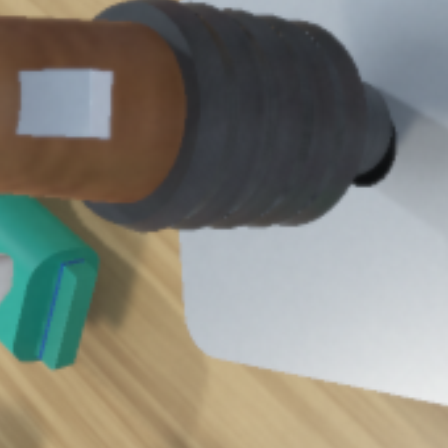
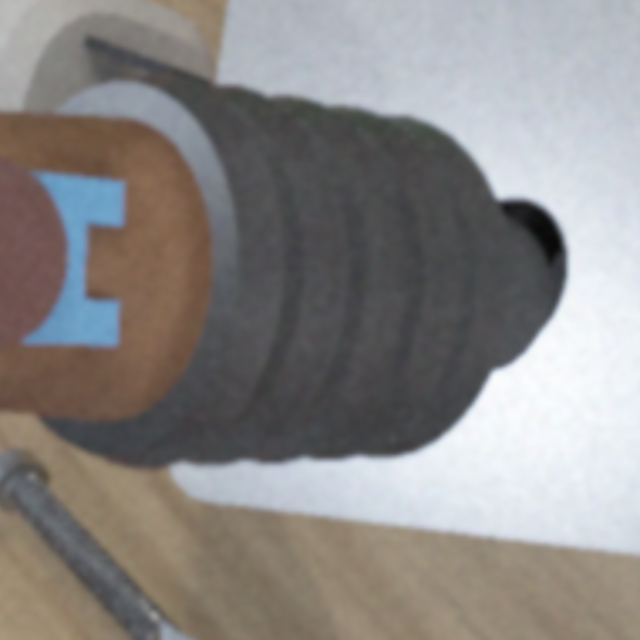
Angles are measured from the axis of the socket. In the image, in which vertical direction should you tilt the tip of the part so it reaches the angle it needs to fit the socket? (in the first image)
Up
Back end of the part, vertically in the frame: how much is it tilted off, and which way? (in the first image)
8°, up
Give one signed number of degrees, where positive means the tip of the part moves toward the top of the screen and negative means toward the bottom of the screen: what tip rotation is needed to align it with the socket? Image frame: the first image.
8
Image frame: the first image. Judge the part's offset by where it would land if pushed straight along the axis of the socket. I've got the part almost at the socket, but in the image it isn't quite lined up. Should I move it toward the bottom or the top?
bottom
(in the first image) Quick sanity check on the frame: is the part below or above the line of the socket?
Above
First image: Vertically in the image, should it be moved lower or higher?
Lower
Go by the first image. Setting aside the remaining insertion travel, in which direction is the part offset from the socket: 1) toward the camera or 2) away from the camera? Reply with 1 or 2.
1
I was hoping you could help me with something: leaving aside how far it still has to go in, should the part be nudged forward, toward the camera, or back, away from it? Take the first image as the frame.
back
